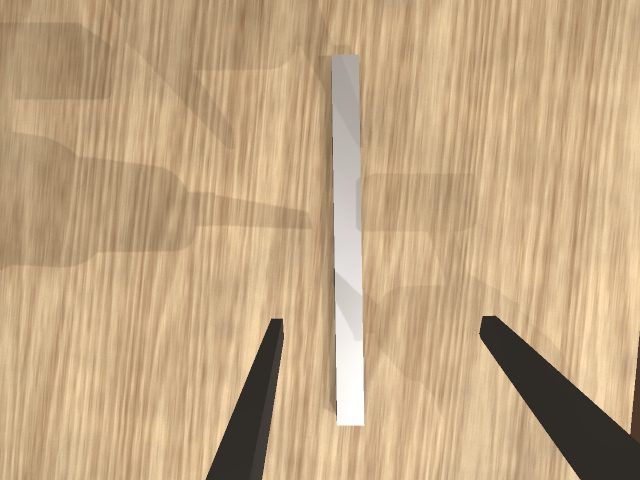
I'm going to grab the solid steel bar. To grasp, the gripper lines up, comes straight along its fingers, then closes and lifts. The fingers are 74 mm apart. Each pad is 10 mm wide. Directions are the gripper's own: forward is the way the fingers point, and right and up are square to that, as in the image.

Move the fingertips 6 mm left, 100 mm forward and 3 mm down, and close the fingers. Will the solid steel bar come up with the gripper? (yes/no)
yes
